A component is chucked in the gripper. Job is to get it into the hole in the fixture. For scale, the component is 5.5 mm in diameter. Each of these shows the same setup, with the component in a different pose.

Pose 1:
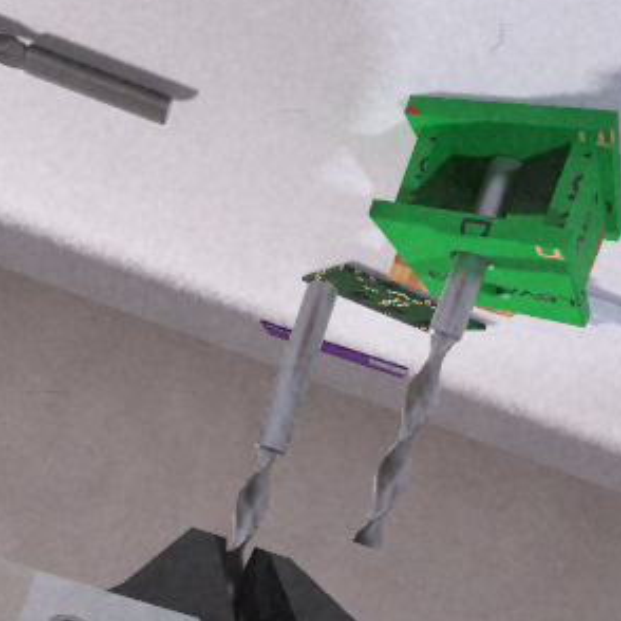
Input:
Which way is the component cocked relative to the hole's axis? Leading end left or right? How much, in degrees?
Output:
Left, 2°
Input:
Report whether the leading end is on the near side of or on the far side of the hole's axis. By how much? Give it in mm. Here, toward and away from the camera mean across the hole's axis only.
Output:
Near side, 12.9 mm
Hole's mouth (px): [489, 290]
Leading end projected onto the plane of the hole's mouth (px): [345, 224]

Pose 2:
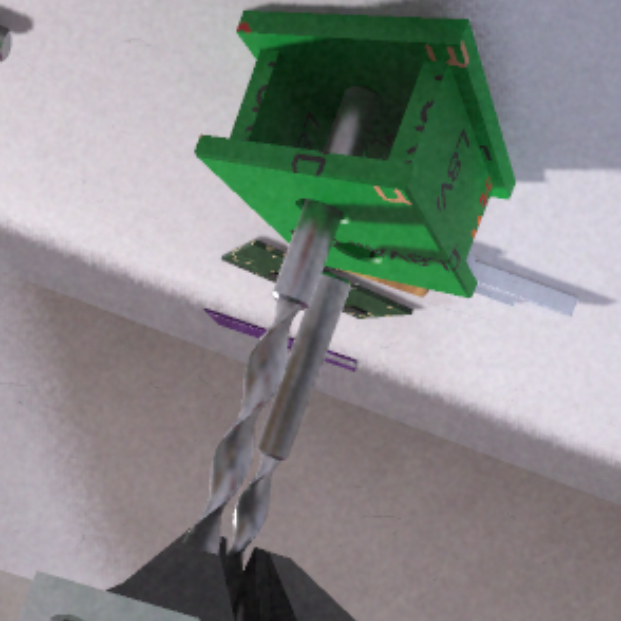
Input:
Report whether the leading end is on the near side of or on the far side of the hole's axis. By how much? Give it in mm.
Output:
Near side, 0.3 mm
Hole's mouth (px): [358, 252]
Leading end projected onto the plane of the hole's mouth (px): [346, 248]

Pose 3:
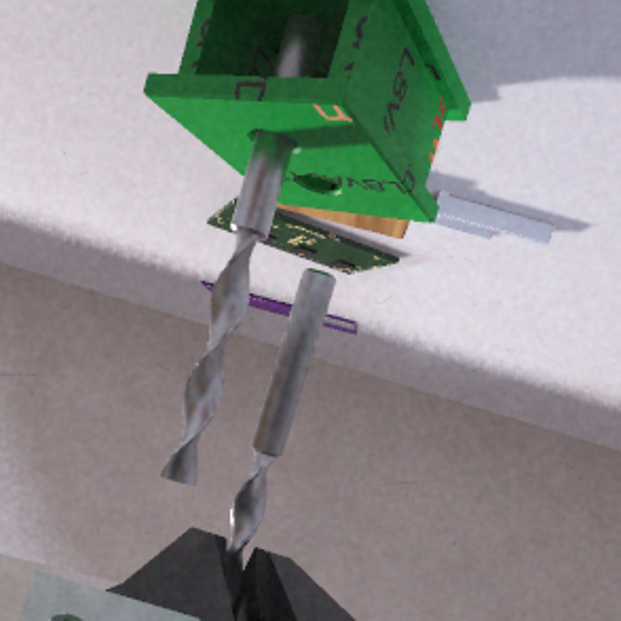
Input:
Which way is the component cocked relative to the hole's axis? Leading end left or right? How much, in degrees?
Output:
Right, 1°
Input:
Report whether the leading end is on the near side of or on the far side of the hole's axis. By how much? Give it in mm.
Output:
Near side, 2.0 mm
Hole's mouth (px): [318, 185]
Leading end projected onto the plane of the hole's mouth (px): [345, 188]

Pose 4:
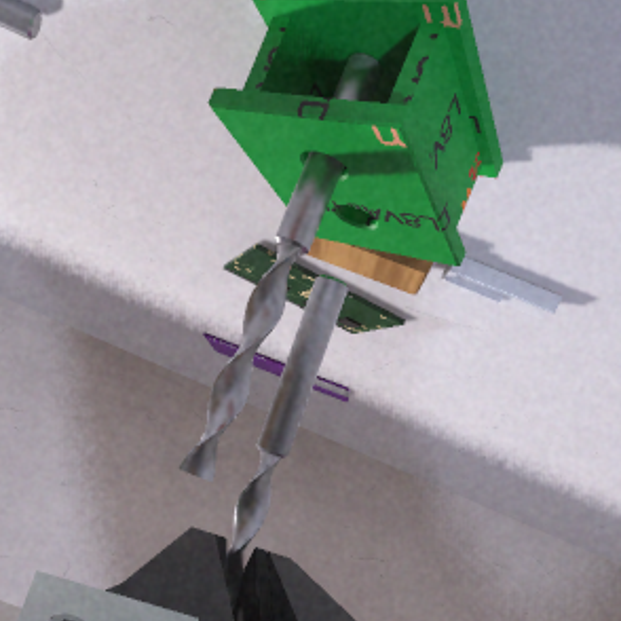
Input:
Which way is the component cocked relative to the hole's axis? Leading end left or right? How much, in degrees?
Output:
Left, 3°
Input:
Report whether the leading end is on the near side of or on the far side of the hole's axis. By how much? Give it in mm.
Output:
Near side, 3.6 mm
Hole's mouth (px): [355, 217]
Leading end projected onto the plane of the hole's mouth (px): [362, 210]

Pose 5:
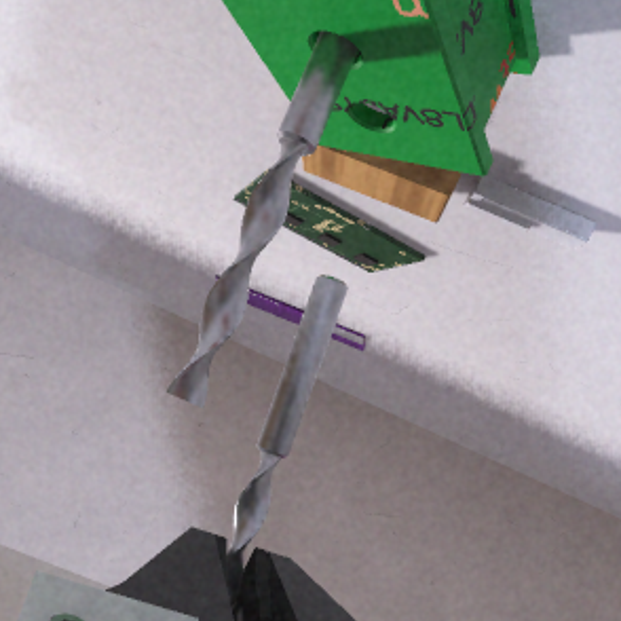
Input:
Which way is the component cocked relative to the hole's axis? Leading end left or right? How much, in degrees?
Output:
Left, 4°
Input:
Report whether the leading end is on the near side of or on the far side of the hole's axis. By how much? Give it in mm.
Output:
Far side, 7.7 mm
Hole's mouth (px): [370, 117]
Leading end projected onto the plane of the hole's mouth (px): [390, 150]

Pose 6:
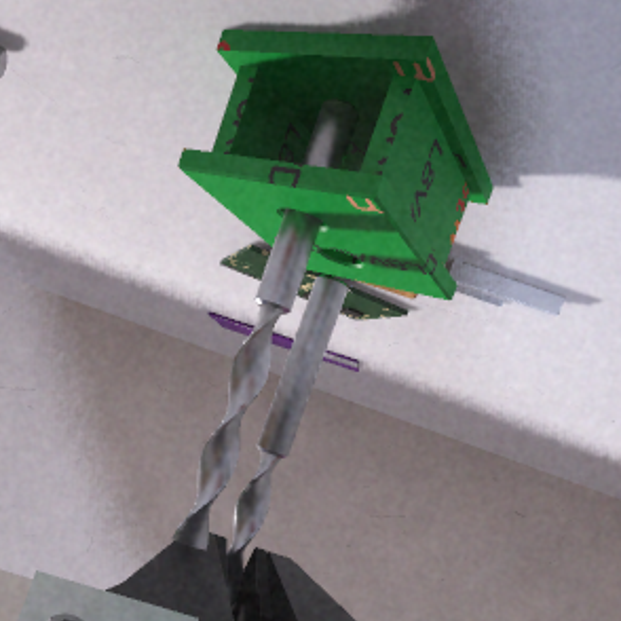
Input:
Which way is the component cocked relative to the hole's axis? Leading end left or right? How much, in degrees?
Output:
0°
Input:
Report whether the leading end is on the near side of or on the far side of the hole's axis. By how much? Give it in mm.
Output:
0.0 mm
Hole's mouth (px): [340, 258]
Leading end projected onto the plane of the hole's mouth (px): [340, 258]

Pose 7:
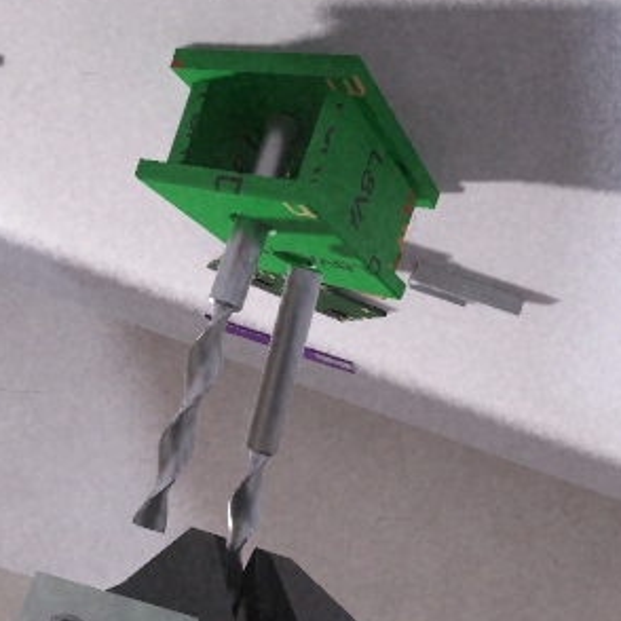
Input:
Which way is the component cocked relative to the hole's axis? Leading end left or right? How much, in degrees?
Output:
Left, 5°
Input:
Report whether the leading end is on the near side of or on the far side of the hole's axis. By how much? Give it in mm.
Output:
Near side, 11.7 mm
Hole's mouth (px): [295, 260]
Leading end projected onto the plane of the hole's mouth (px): [313, 248]

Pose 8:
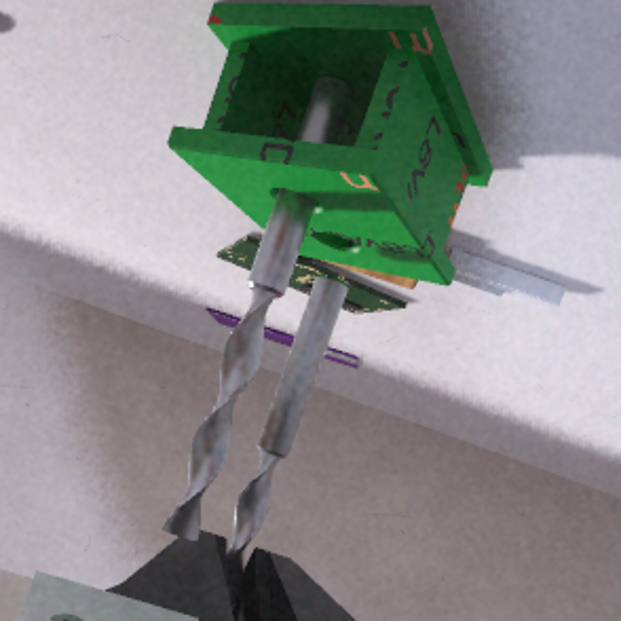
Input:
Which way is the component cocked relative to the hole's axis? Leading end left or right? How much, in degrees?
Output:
0°
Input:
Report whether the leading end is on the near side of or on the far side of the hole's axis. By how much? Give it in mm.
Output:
Far side, 3.1 mm
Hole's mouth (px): [336, 242]
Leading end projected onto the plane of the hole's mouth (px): [343, 250]
